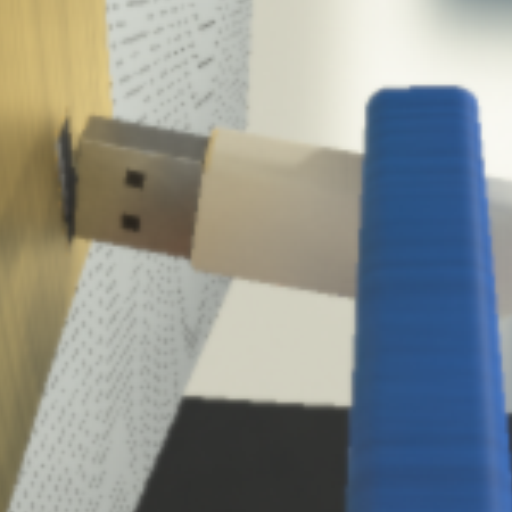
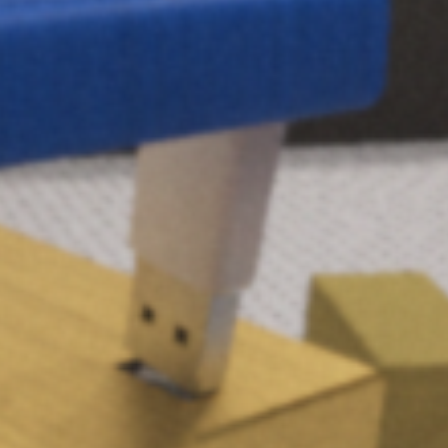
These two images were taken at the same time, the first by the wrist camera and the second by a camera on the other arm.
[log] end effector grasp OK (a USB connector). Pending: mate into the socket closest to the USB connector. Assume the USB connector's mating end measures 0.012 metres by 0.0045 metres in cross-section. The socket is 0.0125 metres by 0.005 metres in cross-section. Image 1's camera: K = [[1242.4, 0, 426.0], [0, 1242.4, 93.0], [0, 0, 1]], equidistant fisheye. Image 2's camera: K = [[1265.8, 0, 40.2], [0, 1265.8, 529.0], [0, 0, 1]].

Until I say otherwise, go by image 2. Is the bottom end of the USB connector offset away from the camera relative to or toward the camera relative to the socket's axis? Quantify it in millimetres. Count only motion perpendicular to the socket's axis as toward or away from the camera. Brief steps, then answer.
Image 2: leading end at (172, 367), socket at (165, 378)
Image 1: leading end at (79, 176), socket at (67, 181)
Let g be the gap along the axis, d the offset away from image 2's camera, and s the offset to the right in image 2
s ≈ 0.7 mm
In image 2 it looks 1.1 mm out along the axis: 0.92 g + 0.38 d = 1.1
In image 1 it looks -0.5 mm across the axis (down is positive): -0.99 d + 0.12 s = -0.5
Solving: g = 1.0 mm, d = 0.6 mm
=> Away, 0.6 mm
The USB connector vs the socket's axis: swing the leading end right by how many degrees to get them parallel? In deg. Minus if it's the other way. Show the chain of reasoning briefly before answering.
Leading end at (172, 367)
20 mm back along its center line: (201, 190)
If it were straight, that would be at (183, 182)
The difference has a component of 18.5 px right
At about 10.07 px/mm, that's 18.5 / 10.07 = 1.8 mm
Its back end leans asin(1.8 / 20) = 5° that way, so its leading end points left
=> 5
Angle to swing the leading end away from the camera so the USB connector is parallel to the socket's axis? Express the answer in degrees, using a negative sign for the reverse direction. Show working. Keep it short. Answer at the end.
Leading end at (172, 367)
20 mm back along its center line: (201, 190)
If it were straight, that would be at (183, 182)
The difference has a component of 5.5 px toward the camera
At about 2.54 px/mm, that's 5.5 / 2.54 = 2.2 mm
Its back end leans asin(2.2 / 20) = 6° that way, so its leading end points away from the camera
=> -6
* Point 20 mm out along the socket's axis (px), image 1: (273, 194)
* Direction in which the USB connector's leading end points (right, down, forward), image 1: [-0.98, -0.18, -0.11]
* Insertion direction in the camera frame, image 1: [-1.00, -0.06, -0.05]
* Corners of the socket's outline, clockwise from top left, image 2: (110, 365), (144, 355), (222, 391), (187, 402)
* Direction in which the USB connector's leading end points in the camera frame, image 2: [-0.08, 0.80, 0.59]
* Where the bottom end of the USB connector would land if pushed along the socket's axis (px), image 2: (171, 376)
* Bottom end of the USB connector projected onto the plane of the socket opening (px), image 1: (70, 175)
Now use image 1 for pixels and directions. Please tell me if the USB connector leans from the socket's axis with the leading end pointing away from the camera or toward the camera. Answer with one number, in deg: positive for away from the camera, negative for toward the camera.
-5
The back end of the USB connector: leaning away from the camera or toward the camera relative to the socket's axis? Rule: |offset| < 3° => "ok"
Away
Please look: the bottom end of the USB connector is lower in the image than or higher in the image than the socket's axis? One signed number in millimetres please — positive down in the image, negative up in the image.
-0.5
